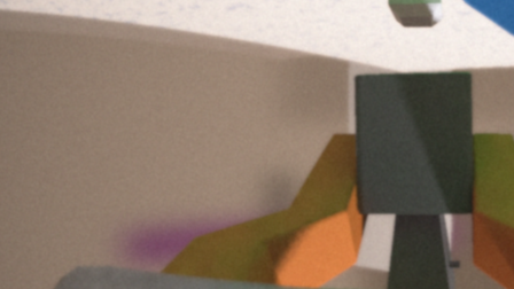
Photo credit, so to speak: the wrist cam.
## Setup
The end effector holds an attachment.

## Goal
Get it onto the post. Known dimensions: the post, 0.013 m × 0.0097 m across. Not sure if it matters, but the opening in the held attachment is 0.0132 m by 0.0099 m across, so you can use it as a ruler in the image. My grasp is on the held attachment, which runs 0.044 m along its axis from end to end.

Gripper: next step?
It's lined up and straight, so push it straight on.
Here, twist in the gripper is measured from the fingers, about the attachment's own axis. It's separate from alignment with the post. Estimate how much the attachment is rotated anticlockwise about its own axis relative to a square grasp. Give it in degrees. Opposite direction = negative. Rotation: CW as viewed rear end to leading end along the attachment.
0
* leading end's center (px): (418, 78)
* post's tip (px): (416, 22)
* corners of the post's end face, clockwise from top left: (399, 17), (430, 16), (432, 27), (404, 27)
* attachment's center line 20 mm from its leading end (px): (419, 180)
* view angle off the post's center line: 76°
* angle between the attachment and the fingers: 63°
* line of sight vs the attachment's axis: 85°
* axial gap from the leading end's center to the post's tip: 11 mm
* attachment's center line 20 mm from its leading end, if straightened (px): (417, 181)
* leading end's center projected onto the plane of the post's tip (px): (418, 21)
